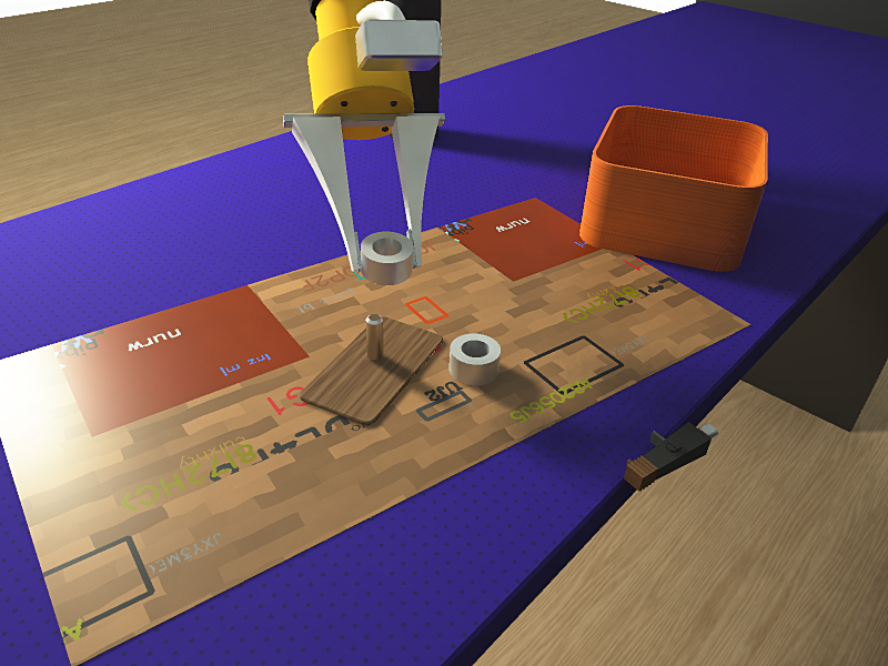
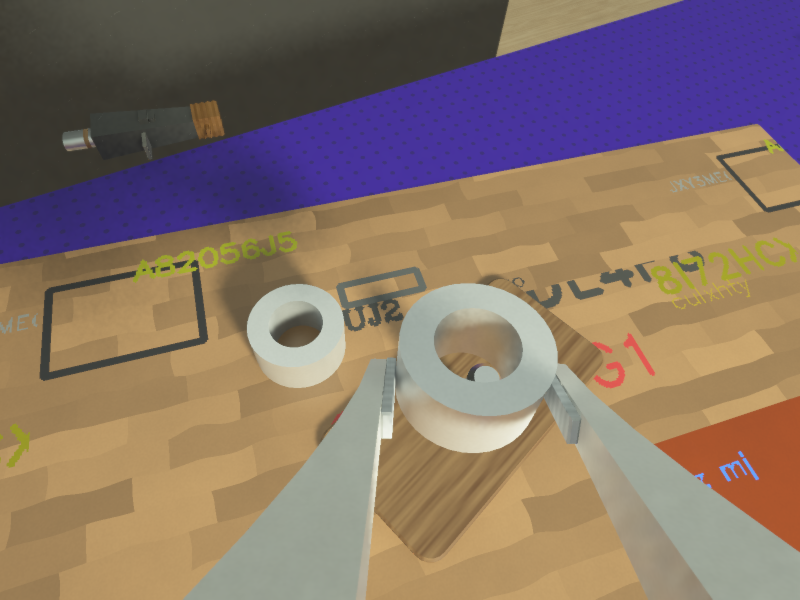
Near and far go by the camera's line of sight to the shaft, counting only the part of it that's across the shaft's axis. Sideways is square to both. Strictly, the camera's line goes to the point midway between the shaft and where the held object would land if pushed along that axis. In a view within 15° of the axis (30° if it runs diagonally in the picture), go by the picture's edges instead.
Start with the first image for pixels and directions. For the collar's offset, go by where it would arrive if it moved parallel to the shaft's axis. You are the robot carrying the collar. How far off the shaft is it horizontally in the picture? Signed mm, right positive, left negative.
+9 mm

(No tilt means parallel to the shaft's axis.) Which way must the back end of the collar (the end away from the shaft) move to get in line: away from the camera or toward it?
Away from the camera

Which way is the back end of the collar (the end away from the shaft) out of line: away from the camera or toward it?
Toward it

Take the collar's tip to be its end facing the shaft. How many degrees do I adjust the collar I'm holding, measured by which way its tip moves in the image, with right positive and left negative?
2°

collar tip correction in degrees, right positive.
2

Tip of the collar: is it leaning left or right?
Left.

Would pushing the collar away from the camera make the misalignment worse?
Yes

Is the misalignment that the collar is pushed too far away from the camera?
Yes

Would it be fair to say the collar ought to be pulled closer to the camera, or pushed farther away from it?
pulled
